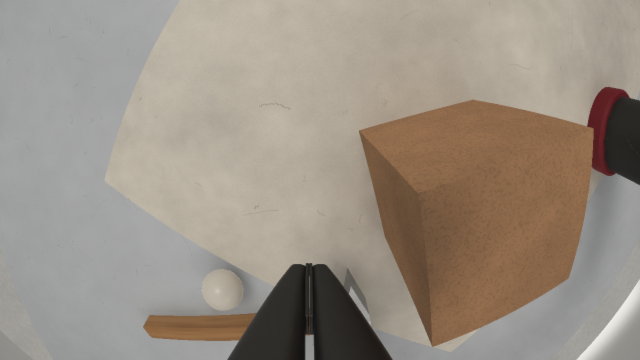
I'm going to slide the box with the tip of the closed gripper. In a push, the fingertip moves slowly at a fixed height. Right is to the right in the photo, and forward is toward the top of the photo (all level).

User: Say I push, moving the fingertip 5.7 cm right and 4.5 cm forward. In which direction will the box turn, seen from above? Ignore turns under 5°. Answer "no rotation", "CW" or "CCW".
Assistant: CW

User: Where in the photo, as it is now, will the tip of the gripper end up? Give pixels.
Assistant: (431, 187)

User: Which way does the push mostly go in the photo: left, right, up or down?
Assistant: right

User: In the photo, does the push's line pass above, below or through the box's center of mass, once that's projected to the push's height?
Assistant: Above it
